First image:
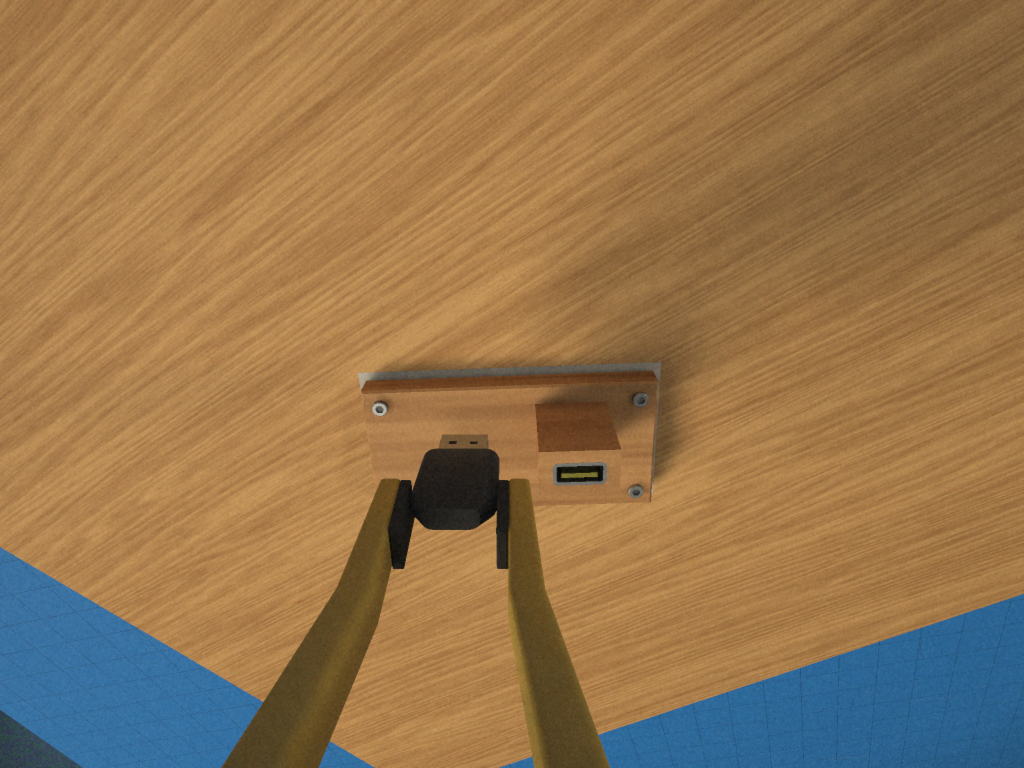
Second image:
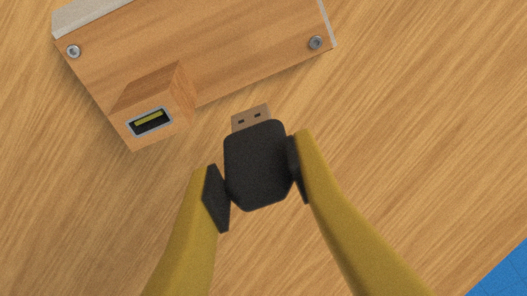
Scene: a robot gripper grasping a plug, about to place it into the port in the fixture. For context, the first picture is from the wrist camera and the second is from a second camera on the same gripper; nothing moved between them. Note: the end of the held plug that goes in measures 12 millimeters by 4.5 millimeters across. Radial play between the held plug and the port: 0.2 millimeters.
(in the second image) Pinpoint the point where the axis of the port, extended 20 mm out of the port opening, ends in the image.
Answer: [135, 154]
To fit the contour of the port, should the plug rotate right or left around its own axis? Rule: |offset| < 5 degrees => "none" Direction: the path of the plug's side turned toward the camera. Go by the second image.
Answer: none
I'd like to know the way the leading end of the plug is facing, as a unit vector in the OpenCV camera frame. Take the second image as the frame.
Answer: [-0.10, -0.58, 0.81]
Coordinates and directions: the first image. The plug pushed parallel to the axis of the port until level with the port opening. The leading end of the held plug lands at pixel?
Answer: [465, 441]
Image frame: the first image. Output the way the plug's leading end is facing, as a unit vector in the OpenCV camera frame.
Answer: [0.00, -0.30, 0.95]
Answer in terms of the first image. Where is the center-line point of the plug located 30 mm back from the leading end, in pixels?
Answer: [454, 497]
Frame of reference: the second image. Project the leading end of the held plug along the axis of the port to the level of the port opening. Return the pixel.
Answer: [250, 113]
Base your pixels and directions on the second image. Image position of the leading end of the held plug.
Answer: [250, 114]
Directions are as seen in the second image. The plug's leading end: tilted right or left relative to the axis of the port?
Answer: Left
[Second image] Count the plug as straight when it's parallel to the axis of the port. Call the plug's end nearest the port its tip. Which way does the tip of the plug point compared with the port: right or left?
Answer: Left
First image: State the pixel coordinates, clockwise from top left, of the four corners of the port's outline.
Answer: [556, 466], [603, 465], [602, 481], [556, 482]
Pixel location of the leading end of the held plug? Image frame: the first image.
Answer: [465, 442]
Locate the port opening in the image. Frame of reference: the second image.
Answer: [149, 121]
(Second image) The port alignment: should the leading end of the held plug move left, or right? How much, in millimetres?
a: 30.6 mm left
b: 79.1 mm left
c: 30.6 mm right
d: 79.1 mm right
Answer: a
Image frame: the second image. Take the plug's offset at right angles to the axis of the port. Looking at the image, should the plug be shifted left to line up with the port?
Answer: Yes
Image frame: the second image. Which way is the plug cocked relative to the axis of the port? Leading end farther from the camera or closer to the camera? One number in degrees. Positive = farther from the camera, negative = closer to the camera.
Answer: -5
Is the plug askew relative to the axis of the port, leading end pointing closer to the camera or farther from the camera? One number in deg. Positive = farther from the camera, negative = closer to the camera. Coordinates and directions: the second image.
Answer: -5
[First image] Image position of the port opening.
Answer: [579, 473]
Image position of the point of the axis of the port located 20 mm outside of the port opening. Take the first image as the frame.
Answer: [588, 519]
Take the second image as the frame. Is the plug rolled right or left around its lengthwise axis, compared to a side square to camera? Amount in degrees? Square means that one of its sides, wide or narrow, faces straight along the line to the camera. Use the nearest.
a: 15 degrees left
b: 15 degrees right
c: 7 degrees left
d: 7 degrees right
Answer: a
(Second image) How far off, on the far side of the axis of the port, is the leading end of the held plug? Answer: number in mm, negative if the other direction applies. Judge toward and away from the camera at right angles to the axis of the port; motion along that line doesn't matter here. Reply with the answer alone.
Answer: -9.2
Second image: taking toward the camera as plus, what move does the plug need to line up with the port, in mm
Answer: -9.2 mm
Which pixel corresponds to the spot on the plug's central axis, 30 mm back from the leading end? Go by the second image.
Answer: [259, 174]
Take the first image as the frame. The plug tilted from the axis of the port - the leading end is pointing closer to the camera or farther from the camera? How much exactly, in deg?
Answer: Farther, 6 degrees
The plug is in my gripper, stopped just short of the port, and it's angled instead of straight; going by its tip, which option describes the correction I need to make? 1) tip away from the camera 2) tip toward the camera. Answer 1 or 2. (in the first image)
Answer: 2
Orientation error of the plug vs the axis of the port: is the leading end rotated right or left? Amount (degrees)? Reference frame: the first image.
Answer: 0 degrees
